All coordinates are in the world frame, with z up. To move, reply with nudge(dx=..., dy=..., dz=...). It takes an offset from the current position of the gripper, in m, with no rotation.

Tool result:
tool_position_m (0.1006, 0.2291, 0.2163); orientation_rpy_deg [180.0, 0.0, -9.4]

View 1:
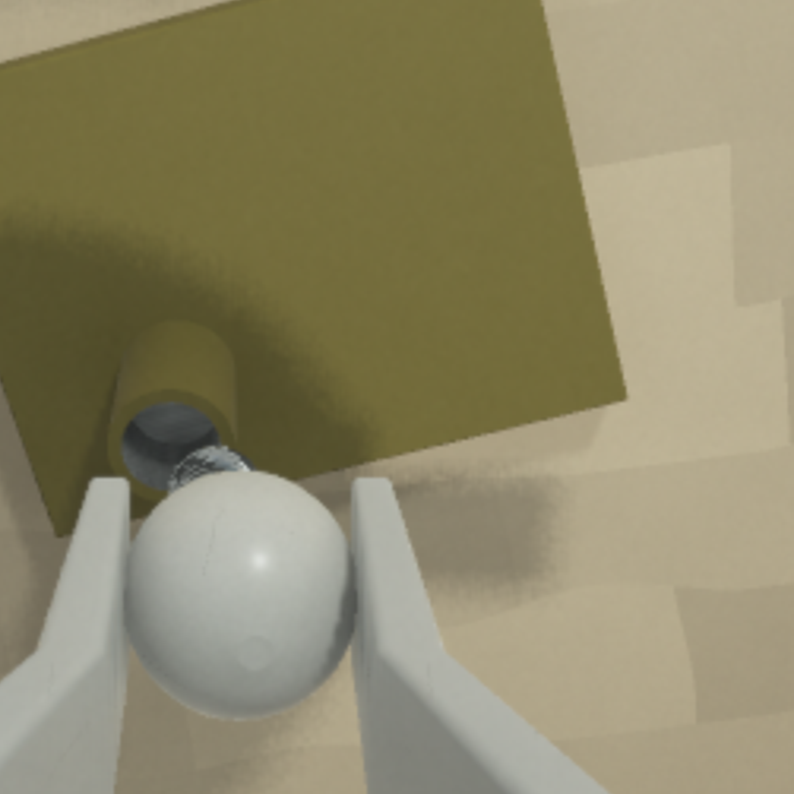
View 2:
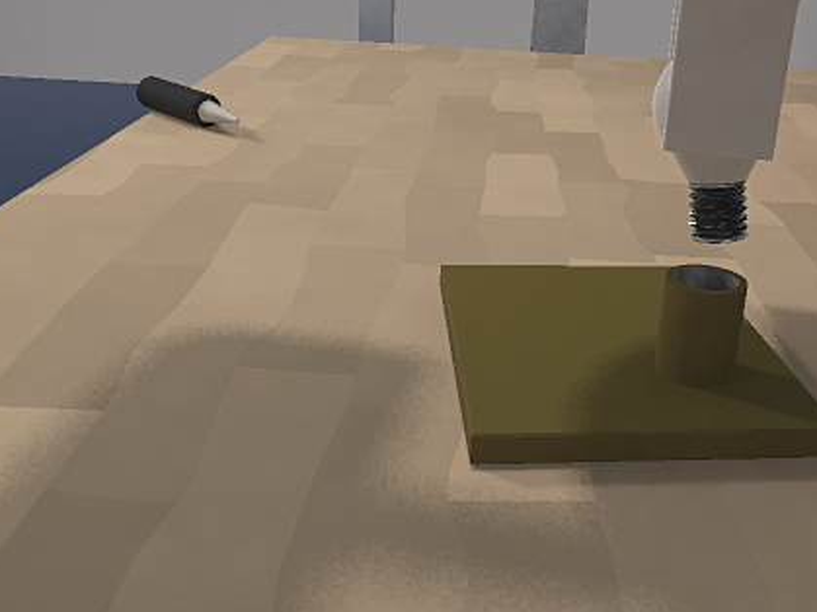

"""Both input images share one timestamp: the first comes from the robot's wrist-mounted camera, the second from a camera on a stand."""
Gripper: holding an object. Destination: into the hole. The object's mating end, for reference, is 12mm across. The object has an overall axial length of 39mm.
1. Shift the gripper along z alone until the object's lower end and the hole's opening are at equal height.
nudge(dx=0.0000, dy=0.0000, dz=-0.0071)
